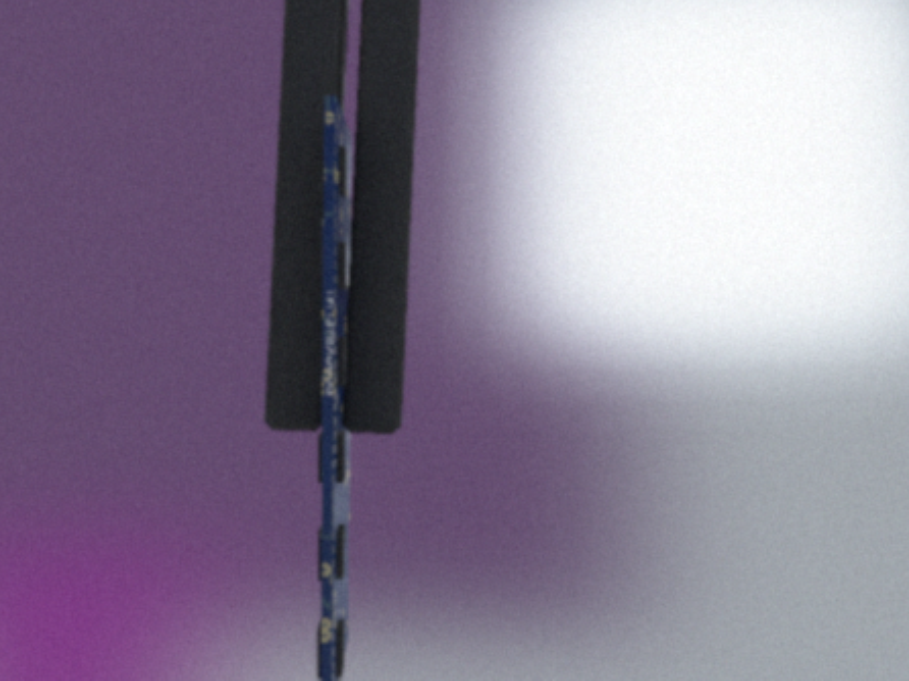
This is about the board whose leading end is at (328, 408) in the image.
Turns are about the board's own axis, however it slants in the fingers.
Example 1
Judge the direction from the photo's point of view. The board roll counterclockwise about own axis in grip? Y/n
Yes
